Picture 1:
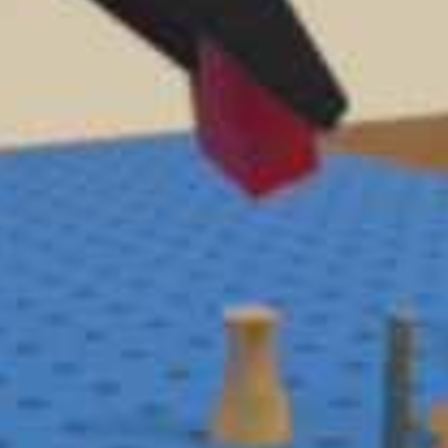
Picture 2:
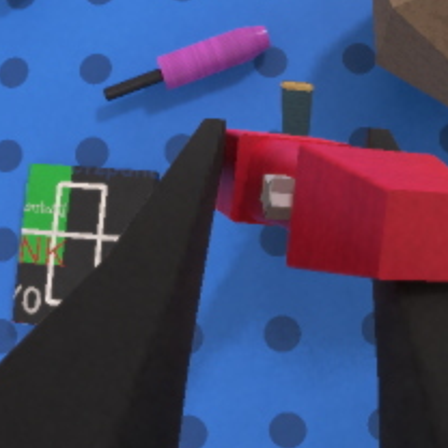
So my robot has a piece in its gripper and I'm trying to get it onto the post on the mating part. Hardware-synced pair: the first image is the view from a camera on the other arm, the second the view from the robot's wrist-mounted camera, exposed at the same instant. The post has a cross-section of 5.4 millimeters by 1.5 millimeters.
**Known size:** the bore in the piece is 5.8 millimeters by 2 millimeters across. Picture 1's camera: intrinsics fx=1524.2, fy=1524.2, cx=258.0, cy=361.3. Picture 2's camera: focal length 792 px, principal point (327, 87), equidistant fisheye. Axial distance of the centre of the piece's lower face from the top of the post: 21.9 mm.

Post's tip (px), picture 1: (399, 311)
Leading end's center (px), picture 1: (258, 161)
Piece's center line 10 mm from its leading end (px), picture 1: (250, 96)
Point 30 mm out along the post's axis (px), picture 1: (408, 91)
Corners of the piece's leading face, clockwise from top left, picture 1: (196, 151), (263, 121), (322, 171), (253, 203)
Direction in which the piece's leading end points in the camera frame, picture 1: [0.11, 0.72, 0.69]
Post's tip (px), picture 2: (297, 84)
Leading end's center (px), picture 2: (266, 172)
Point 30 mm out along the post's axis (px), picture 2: (300, 1)
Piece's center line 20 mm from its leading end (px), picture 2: (318, 192)
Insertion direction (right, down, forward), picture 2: [-0.05, 0.36, 0.93]
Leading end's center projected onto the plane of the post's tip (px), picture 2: (269, 207)
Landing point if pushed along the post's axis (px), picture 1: (256, 325)

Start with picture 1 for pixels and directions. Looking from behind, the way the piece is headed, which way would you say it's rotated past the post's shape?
Counterclockwise.

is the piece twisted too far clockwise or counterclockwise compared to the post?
counterclockwise

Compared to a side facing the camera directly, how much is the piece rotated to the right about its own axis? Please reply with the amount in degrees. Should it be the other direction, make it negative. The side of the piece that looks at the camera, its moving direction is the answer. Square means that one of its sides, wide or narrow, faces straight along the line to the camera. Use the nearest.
27

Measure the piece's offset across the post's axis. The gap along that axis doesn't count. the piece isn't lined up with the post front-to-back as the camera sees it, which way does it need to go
back, away from the camera

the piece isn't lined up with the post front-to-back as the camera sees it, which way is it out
forward, toward the camera

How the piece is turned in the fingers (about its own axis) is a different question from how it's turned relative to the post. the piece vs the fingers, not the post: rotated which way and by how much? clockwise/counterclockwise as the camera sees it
clockwise, 3°

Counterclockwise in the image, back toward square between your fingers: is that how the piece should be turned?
Yes

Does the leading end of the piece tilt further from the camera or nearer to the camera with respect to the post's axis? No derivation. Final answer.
Further
